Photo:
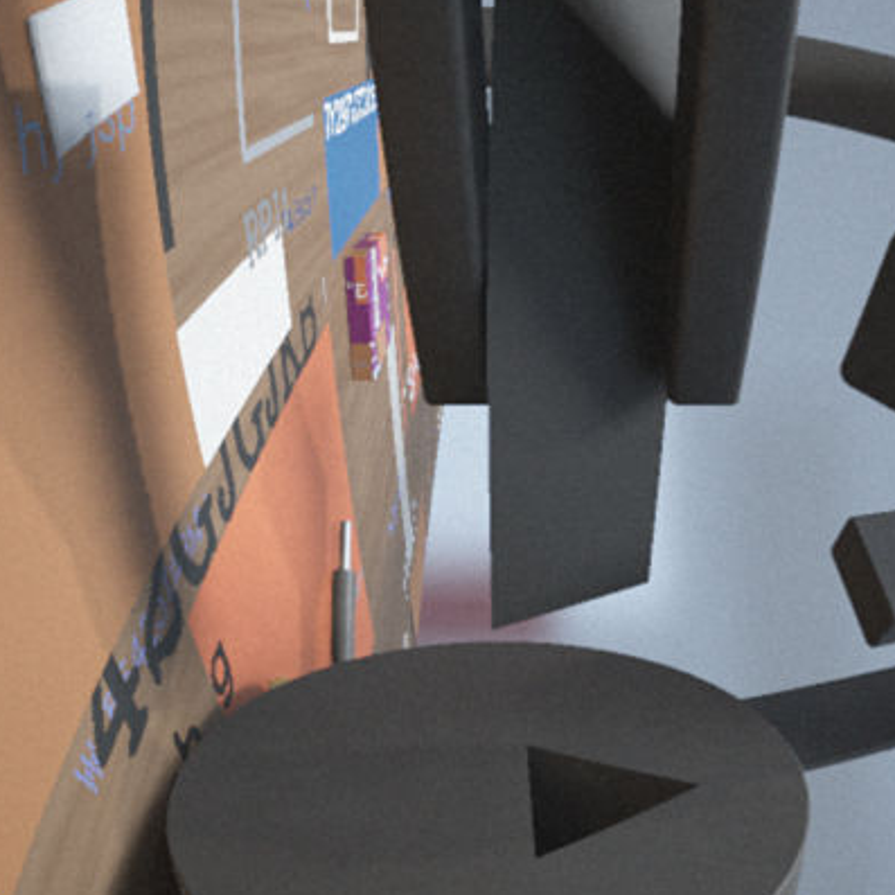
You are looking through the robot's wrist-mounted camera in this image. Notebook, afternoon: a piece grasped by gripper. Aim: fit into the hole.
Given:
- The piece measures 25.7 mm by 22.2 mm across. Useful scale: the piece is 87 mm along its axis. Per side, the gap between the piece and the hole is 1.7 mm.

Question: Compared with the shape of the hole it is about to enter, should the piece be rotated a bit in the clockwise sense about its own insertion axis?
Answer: No
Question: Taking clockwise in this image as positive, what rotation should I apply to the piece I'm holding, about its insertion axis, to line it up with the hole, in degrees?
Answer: -6°
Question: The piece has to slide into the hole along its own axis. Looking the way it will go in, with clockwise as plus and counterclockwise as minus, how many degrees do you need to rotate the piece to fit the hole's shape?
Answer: -6°
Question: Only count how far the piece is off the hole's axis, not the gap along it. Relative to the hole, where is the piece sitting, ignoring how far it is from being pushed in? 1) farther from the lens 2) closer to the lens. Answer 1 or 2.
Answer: 1
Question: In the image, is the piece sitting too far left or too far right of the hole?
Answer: Left
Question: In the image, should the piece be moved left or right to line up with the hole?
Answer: Right
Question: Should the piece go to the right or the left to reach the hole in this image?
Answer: The right
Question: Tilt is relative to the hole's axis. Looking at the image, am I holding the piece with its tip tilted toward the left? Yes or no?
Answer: Yes
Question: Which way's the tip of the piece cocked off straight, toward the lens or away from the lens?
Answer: Away
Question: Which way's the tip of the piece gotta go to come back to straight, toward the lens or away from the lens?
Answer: Toward
